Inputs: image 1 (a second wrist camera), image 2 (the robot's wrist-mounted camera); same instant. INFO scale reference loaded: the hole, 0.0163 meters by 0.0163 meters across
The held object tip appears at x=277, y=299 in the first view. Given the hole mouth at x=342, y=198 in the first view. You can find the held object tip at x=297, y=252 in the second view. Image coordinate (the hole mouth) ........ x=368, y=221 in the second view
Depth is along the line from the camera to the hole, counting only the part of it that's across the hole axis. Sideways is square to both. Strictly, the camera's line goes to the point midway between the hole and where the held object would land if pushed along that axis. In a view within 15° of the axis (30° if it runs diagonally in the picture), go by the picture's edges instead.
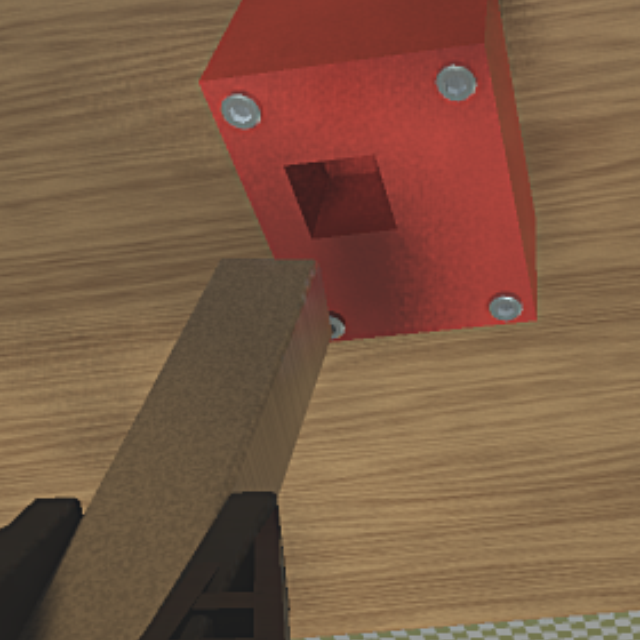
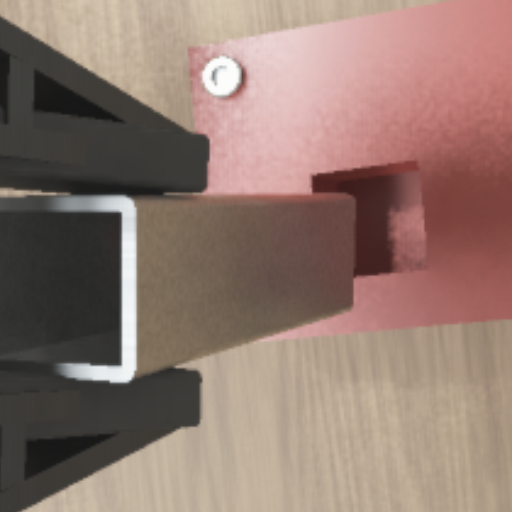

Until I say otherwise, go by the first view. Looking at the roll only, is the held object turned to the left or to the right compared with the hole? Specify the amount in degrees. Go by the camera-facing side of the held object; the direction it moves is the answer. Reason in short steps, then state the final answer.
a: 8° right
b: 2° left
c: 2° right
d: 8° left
Across its leading end, its midline runs from x=228, y=298 to x=326, y=300
Matched to the hole, that would run from x=230, y=303 to x=324, y=295
So it's rolled about 8° to the right
So: a

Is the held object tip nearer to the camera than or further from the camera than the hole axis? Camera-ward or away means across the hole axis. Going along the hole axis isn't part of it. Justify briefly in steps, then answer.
Leading end at x=277, y=299, hole at x=342, y=198
Gap along the axis ≈ 30.6 mm
Pushed straight in, it lands at x=312, y=183
Its miss has a component of 6.3 px nearer to the camera
Scale that way ≈ 4.53 px/mm
Offset = 6.3 / 4.53 = 1.4 mm
So: Nearer

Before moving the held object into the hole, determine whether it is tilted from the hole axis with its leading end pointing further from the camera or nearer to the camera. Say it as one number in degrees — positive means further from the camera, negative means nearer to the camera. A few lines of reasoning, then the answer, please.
Leading end at x=277, y=299
50 mm back along its center line: x=158, y=578
If it were straight, that would be at x=187, y=598
The difference has a component of 12.6 px nearer to the camera
At about 4.59 px/mm, that's 12.6 / 4.59 = 2.7 mm
Its tail end leans asin(2.7 / 50) = 3° that way, so its leading end points further from the camera
So: 3

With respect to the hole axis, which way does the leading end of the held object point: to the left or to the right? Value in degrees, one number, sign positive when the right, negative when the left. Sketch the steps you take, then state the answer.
Leading end at x=277, y=299
50 mm back along its center line: x=158, y=578
If it were straight, that would be at x=187, y=598
The difference has a component of 33.1 px to the left
At about 9.46 px/mm, that's 33.1 / 9.46 = 3.5 mm
Its tail end leans asin(3.5 / 50) = 4° that way, so its leading end points to the right
So: 4

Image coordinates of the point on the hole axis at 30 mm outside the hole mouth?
x=313, y=312

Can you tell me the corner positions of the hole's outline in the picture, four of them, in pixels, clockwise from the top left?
x=283, y=165, x=374, y=154, x=397, y=229, x=311, y=239

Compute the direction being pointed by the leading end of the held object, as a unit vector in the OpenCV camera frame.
[0.05, -0.63, 0.78]

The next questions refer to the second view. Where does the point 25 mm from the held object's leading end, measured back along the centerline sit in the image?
x=227, y=262

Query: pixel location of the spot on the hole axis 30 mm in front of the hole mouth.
x=325, y=216

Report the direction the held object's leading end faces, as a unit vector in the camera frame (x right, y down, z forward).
[0.43, -0.12, 0.89]

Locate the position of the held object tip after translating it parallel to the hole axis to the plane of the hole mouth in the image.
x=345, y=252
